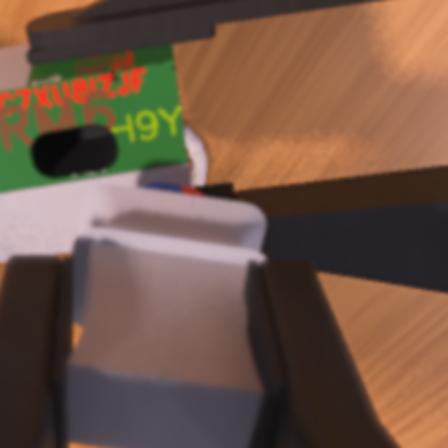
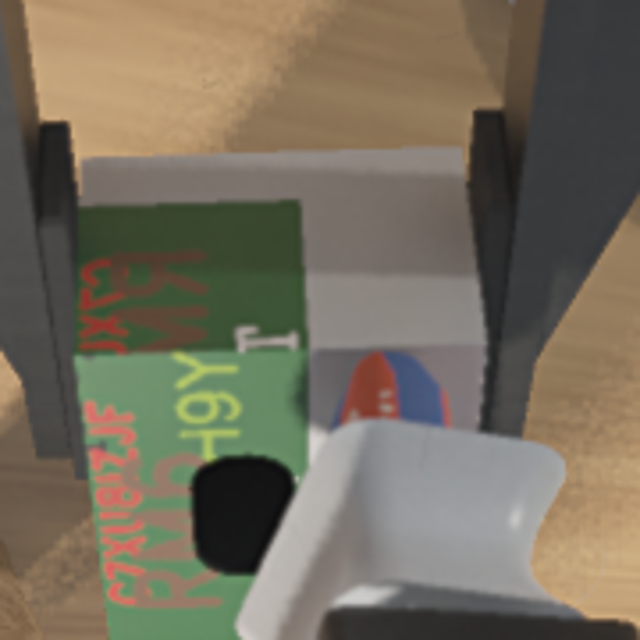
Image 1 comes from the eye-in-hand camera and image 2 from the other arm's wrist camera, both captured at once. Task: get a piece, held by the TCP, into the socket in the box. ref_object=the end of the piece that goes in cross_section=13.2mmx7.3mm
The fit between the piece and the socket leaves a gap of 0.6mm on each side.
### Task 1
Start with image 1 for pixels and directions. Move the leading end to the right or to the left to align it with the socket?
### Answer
Left

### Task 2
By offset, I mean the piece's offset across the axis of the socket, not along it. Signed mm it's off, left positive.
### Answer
-16 mm

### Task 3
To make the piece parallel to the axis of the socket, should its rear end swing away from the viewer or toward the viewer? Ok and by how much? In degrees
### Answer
Toward, 1.6°

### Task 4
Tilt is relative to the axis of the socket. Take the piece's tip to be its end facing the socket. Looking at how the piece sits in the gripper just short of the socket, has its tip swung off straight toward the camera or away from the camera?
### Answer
Its tip has swung 1.6° toward the camera.

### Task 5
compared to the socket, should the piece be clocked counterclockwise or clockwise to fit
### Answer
counterclockwise

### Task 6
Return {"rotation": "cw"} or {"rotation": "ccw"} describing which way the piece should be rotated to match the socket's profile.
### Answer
{"rotation": "ccw"}

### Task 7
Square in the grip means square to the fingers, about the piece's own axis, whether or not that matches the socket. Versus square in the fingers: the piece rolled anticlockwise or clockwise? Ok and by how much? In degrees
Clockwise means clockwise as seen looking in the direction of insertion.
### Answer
Clockwise, 5.7°

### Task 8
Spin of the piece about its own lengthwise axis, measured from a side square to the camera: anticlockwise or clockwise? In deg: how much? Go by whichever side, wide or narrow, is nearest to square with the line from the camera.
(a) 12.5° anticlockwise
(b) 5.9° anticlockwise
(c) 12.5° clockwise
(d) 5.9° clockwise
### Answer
d

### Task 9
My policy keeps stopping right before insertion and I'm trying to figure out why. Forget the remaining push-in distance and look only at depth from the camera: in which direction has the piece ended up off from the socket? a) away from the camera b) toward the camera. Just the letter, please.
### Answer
a

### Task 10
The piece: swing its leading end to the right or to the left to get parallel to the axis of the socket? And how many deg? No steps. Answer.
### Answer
Left, 4.7°

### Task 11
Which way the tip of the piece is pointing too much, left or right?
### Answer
It points too much to the right.
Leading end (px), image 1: [171, 197]
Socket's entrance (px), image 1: [74, 151]
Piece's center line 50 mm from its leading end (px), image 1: [158, 393]
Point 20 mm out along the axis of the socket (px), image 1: [69, 208]
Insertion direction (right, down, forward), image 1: [0.03, -0.57, 0.82]
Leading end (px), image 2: [378, 393]
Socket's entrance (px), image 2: [244, 517]
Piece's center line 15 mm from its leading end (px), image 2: [393, 556]
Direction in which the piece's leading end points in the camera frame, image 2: [-0.05, -0.86, 0.50]
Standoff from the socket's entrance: 1 mm
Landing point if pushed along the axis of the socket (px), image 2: [377, 382]
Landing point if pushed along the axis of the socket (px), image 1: [170, 194]

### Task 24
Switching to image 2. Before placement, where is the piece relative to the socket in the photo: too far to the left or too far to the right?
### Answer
It's too far to the right.

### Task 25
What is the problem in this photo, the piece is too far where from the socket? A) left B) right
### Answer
B

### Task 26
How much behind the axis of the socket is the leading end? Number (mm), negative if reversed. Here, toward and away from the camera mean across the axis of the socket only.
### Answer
-14

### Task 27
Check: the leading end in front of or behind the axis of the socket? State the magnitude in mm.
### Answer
In front, 14 mm
